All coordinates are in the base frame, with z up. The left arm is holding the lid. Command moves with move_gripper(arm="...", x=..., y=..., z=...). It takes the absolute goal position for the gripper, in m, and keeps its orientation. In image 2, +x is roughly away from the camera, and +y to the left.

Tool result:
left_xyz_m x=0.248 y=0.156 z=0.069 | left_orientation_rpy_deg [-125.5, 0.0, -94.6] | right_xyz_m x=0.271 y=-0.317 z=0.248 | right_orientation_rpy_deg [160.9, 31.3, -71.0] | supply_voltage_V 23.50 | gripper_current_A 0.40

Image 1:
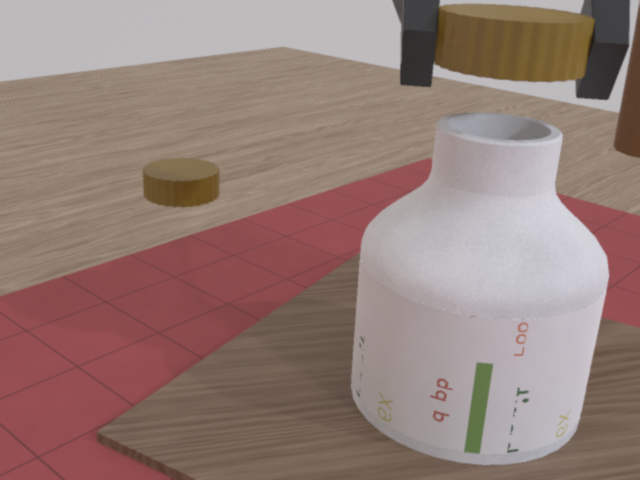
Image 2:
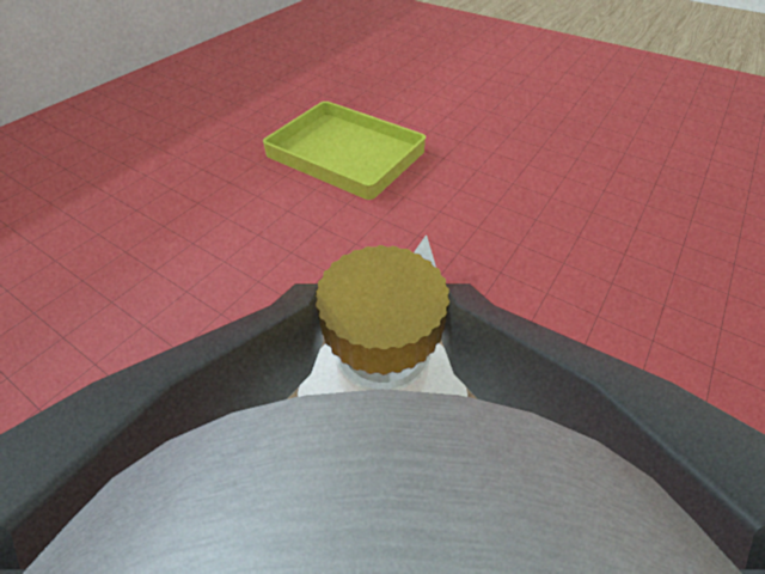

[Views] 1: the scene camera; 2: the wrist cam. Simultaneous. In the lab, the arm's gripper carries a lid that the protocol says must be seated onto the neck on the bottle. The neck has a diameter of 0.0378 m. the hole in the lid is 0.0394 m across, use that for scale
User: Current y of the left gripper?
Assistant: 0.156
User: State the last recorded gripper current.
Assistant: 0.40 A
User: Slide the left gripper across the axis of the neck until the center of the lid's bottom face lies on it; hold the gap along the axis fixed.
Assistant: move_gripper(arm="left", x=0.248, y=0.156, z=0.069)
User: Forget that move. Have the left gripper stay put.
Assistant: move_gripper(arm="left", x=0.248, y=0.156, z=0.069)
